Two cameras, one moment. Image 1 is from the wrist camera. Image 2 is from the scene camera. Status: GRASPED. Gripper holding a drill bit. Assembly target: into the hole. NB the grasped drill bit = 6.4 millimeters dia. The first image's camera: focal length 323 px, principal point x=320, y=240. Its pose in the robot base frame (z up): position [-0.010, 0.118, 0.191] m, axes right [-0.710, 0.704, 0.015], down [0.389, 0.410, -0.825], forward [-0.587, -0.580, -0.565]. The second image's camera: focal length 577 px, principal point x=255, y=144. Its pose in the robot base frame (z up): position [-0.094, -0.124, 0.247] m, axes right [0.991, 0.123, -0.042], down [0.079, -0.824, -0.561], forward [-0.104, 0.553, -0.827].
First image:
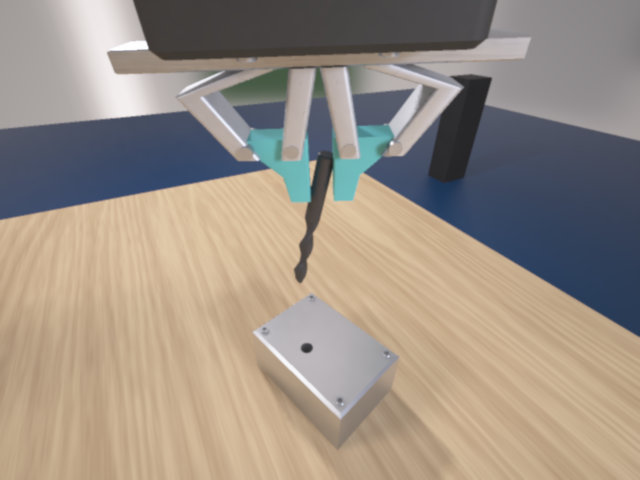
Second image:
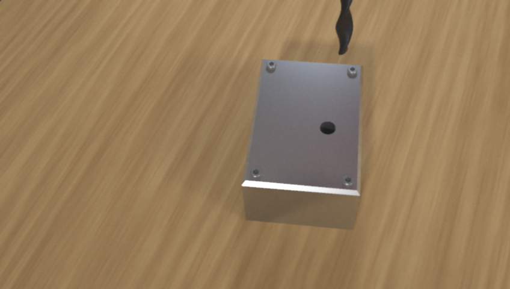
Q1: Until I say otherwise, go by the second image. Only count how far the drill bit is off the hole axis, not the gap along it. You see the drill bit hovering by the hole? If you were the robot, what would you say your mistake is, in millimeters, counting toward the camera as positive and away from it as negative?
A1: +2.4 mm
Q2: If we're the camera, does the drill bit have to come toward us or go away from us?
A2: away from us
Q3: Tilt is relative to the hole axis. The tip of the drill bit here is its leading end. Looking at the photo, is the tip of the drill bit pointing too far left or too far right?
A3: It's pointing too far right.
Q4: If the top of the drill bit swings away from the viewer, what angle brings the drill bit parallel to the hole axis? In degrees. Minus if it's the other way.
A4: -12
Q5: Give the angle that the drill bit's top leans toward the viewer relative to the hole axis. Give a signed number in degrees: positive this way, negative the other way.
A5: -12
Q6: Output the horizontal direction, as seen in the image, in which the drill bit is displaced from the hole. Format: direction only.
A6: right
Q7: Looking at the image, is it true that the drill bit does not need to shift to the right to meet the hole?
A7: Yes
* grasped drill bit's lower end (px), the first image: x=298, y=278
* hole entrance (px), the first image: x=306, y=347
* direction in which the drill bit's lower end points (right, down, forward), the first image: [-0.20, 0.74, 0.64]
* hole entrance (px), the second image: x=327, y=127
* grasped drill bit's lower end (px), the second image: x=343, y=50
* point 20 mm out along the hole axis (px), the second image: x=330, y=100
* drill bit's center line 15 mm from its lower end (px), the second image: x=344, y=15
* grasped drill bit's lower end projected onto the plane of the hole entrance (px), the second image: x=333, y=132
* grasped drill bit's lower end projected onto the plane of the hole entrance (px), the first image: x=300, y=347
